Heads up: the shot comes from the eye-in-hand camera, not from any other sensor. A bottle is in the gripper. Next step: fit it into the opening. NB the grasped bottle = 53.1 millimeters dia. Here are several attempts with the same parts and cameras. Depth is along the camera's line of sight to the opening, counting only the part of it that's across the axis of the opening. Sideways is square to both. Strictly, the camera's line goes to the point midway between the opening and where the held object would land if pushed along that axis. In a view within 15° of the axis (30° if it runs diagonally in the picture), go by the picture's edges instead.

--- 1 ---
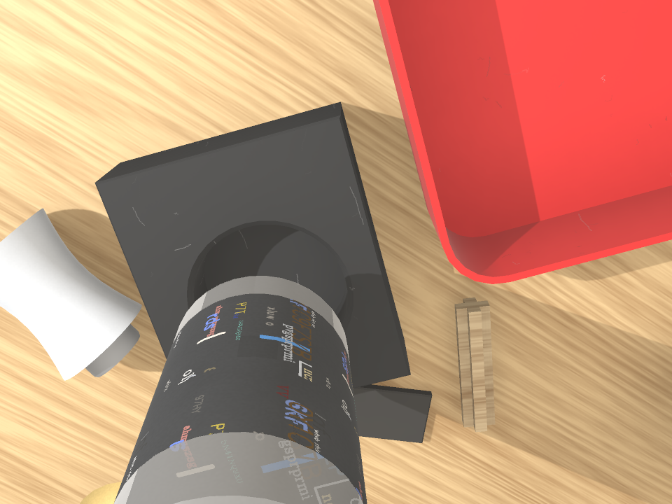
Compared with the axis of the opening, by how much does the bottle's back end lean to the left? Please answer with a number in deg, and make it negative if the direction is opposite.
-2.6
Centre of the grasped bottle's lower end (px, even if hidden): (262, 352)
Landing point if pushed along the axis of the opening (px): (270, 310)
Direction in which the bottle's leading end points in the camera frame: [-0.04, -0.35, 0.93]

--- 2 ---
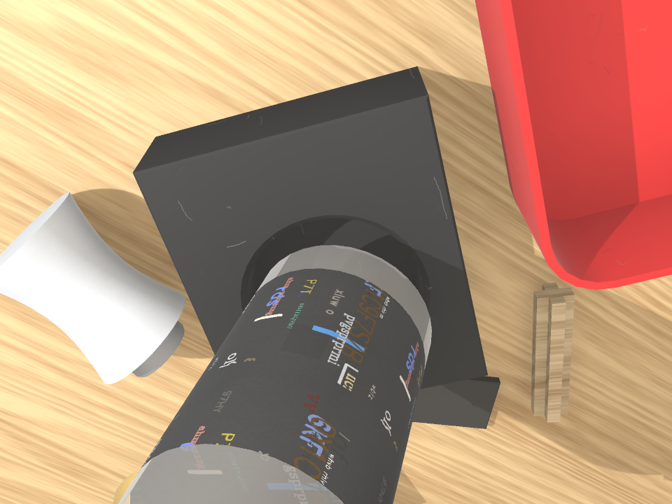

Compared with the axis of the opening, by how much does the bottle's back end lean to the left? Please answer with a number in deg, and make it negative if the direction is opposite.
14.8
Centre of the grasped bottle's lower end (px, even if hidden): (344, 319)
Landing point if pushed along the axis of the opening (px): (343, 305)
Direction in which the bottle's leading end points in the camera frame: [0.26, -0.49, 0.83]

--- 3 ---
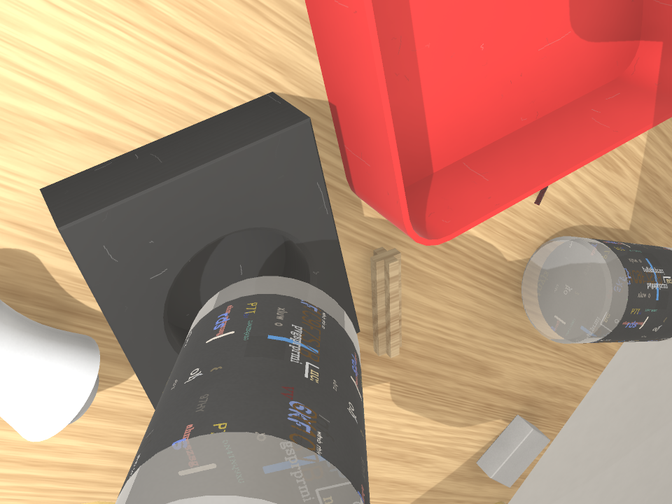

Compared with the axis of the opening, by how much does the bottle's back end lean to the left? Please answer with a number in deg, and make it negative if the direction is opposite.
20.5
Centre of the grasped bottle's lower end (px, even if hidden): (274, 352)
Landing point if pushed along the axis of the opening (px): (232, 297)
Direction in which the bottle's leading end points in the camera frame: [0.00, -0.35, 0.94]

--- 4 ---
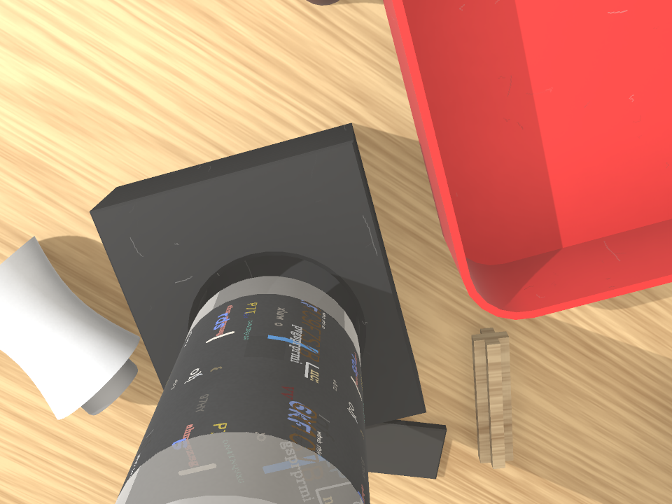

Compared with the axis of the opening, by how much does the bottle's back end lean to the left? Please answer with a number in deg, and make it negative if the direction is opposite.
0.0
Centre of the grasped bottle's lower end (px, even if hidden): (274, 352)
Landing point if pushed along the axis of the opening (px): (277, 334)
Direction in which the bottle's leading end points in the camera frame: [0.00, -0.35, 0.94]

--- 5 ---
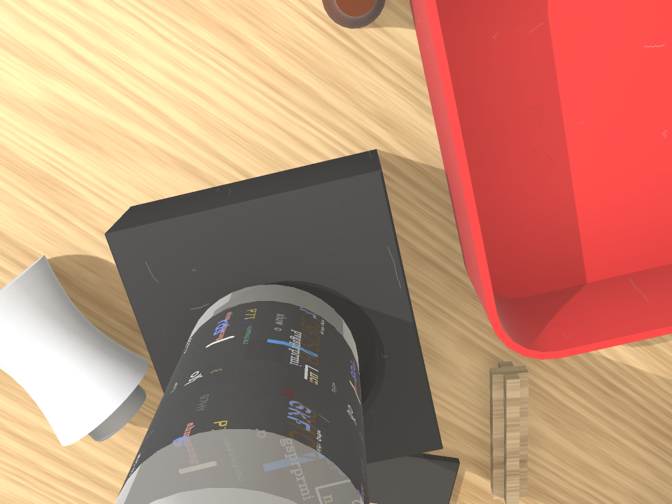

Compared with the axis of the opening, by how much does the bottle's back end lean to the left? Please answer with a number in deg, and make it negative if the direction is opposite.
0.0
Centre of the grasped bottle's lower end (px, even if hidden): (272, 361)
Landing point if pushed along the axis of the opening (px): (273, 358)
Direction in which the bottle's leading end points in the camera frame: [-0.01, -0.31, 0.95]

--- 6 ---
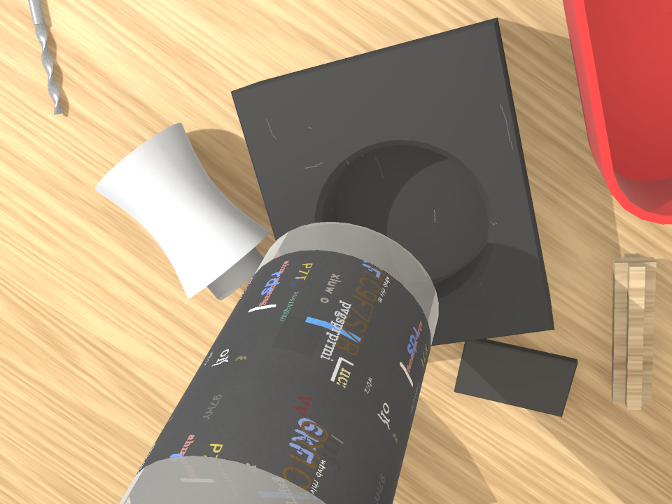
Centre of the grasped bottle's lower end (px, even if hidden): (349, 293)
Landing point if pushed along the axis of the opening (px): (367, 258)
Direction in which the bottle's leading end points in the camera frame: [0.27, -0.59, 0.76]
